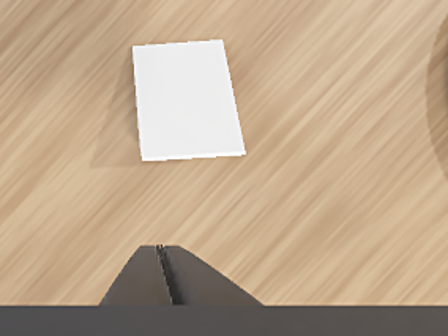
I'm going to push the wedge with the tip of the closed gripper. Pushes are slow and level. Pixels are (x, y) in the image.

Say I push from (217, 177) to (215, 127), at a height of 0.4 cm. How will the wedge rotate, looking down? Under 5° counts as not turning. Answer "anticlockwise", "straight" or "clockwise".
anticlockwise
